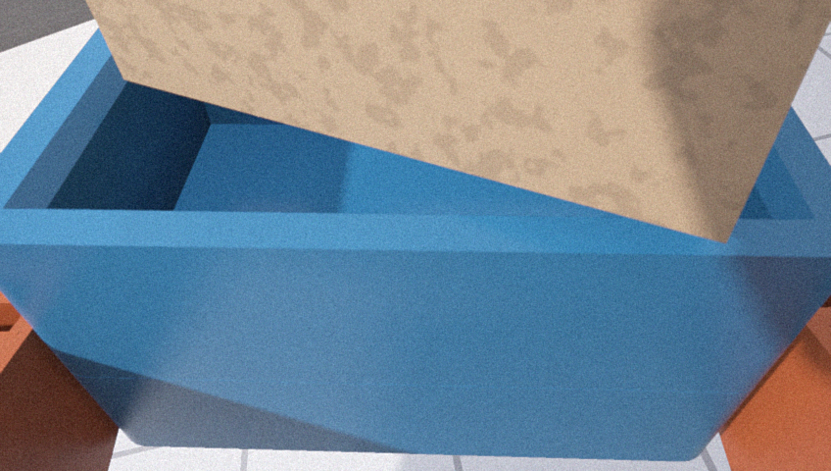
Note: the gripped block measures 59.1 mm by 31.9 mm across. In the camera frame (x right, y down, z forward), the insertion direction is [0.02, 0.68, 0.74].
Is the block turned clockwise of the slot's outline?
Yes.
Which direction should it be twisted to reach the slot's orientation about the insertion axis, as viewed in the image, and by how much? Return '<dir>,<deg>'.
counterclockwise,24
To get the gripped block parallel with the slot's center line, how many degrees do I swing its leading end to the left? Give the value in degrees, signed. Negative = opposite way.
+3
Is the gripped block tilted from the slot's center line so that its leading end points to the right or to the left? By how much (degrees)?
Right, 3°
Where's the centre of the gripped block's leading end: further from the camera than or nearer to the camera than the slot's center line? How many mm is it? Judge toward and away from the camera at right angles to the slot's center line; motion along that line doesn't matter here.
Nearer, 0.3 mm
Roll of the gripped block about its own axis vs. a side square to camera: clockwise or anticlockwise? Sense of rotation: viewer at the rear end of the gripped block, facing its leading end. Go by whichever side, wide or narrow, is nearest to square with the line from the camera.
Clockwise
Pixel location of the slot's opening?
[409, 76]
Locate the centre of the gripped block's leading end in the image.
[442, 56]
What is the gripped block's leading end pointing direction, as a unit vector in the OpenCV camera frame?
[0.07, 0.68, 0.73]
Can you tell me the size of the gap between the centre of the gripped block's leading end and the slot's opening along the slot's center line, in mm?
2.5 mm
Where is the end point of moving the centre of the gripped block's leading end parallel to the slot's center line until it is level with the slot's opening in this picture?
[442, 77]
